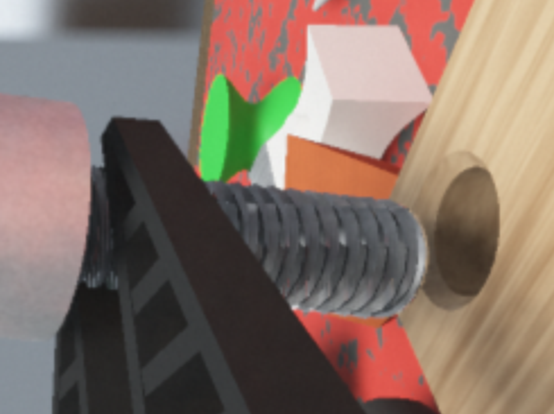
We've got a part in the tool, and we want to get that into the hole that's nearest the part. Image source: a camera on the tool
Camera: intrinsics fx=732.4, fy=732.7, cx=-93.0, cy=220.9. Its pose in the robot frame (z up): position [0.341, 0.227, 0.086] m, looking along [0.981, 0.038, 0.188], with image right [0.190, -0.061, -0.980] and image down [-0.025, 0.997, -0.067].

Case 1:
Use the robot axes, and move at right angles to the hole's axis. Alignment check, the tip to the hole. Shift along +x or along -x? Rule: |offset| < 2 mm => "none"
+x

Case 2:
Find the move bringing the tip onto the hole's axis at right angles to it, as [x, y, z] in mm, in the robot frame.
[3.0, -4.4, 0.0]

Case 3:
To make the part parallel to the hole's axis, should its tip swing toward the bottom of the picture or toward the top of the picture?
up

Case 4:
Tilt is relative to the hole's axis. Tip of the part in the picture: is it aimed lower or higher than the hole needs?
lower

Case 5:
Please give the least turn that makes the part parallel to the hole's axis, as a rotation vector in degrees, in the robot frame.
[-3, 14, 0]

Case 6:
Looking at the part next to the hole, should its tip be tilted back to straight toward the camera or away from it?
Its tip should be tilted back toward the camera.

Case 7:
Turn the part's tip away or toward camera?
toward

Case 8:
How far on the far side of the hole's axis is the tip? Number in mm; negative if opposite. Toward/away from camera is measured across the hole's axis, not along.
-2.9

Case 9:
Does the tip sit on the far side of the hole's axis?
no
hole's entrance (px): (451,230)
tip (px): (385,260)
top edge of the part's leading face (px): (392,205)
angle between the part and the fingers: 93°
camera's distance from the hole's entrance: 12.1 cm
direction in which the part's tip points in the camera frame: [0.99, 0.11, 0.06]
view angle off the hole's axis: 64°
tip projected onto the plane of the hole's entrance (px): (461,265)
